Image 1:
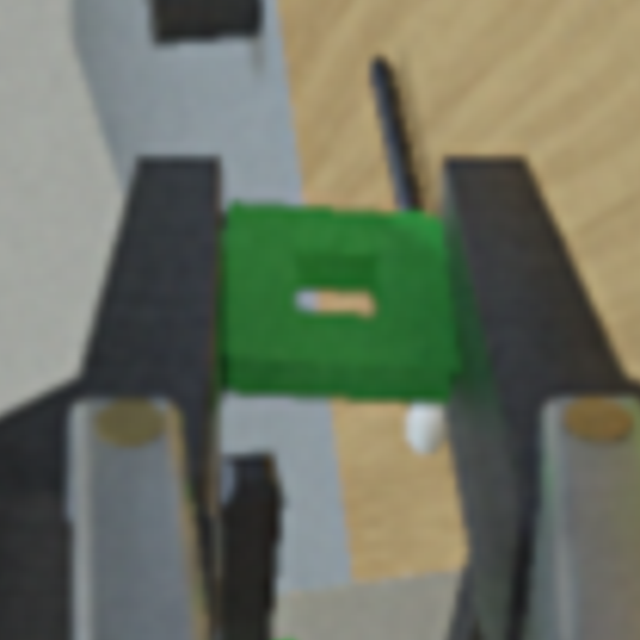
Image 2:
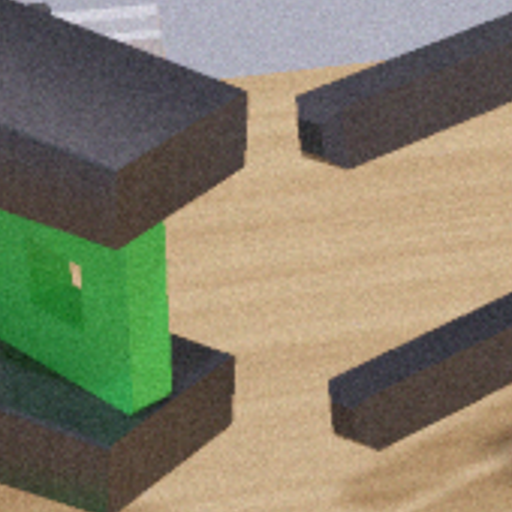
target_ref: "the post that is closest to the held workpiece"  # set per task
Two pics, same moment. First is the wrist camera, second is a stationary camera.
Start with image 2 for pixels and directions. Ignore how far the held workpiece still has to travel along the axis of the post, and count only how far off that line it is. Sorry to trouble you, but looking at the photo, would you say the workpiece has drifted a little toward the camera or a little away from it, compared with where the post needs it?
away
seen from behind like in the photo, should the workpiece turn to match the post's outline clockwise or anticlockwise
anticlockwise
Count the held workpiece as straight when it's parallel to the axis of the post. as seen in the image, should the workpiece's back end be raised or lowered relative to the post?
it should be raised.
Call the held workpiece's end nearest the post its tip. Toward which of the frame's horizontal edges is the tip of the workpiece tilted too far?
Toward the top edge
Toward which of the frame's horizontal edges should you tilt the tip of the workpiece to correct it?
Toward the bottom edge
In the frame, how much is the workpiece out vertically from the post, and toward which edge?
3 mm, toward the bottom edge
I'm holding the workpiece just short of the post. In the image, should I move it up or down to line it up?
up
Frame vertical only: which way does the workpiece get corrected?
Toward the top
